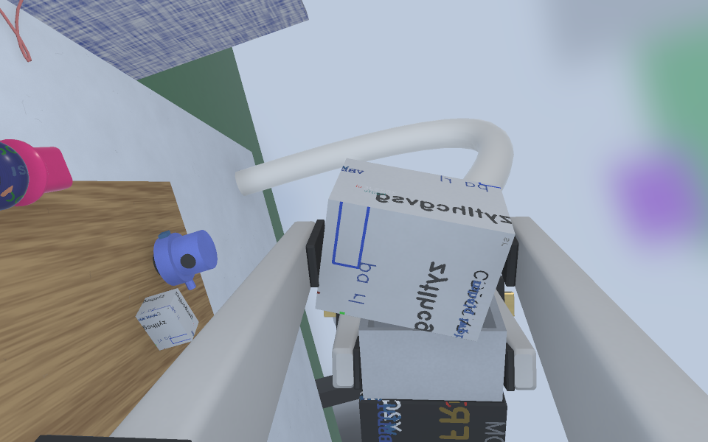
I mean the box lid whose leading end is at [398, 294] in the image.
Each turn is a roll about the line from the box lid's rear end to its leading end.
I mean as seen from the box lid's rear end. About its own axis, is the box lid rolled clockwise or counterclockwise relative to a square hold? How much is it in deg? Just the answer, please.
Clockwise, 3 deg
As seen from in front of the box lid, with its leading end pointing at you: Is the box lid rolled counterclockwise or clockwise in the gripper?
Counterclockwise
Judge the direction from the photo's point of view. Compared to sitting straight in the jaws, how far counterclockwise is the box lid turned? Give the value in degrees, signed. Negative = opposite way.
-3
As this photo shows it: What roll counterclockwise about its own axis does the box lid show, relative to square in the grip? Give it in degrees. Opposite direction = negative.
-3
